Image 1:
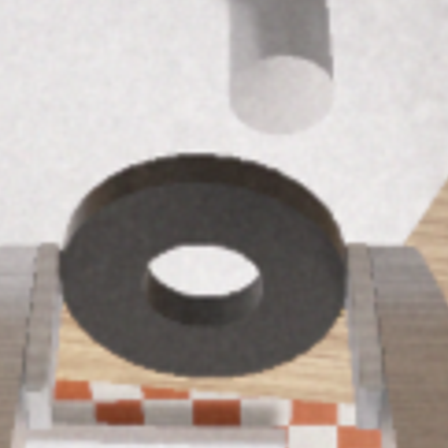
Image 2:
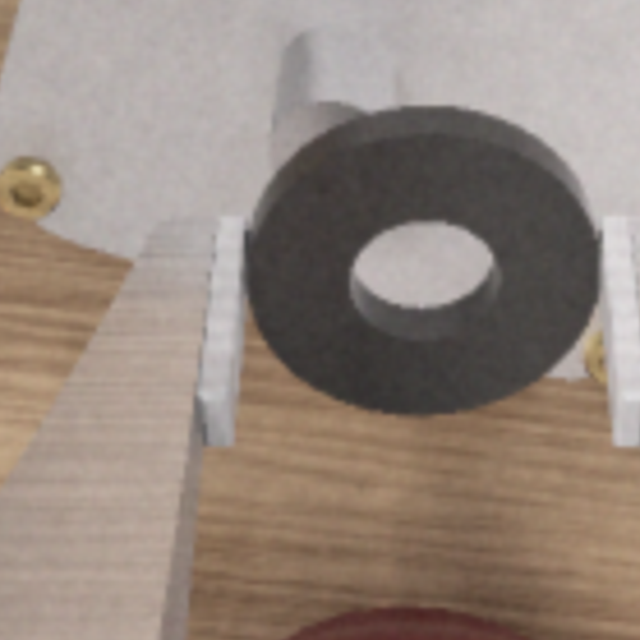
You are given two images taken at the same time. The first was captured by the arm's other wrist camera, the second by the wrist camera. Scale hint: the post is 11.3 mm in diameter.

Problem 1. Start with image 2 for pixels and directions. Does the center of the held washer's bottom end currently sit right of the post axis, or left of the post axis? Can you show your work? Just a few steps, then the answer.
Leading end at x=422, y=250, post at x=331, y=156
Gap along the axis ≈ 19.5 mm
Pushed straight on, it lands at x=422, y=127
Its miss has a component of 90.3 px right
Scale that way ≈ 11.21 px/mm
Offset = 90.3 / 11.21 = 8.1 mm
=> Right
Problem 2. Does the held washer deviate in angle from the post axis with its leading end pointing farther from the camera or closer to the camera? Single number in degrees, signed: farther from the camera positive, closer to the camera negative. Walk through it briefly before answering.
If it were straight, the held washer would be seen about 34° from end-on
It's seen about 37° from end-on
Its back end leans 37 - 34 = 3° farther from the camera, so its leading end points closer to the camera
=> -3
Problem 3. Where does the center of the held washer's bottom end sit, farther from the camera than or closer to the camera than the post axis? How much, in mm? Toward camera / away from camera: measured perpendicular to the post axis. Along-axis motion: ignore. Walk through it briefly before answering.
Image 2: leading end at x=422, y=250, post at x=331, y=156
Image 1: leading end at x=204, y=255, post at x=281, y=96
Let g be the gap along the axis, d the offset away from image 2's camera, and s the offset to the right in image 2
s ≈ 8.1 mm
In image 2 it looks 7.0 mm out along the axis: 0.52 g + 0.85 d - 0.04 s = 7.0
In image 1 it looks 15.2 mm out along the axis: 0.69 g - 0.72 d - 0.09 s = 15.2
Solving: g = 19.6 mm, d = -3.4 mm
=> Closer, 3.4 mm
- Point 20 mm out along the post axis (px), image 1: x=288, y=239
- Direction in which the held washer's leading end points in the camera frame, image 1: [0.04, -0.73, 0.68]
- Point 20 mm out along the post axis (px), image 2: x=321, y=284
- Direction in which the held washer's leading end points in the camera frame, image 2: [-0.04, -0.59, 0.80]
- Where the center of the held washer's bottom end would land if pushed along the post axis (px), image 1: x=204, y=117
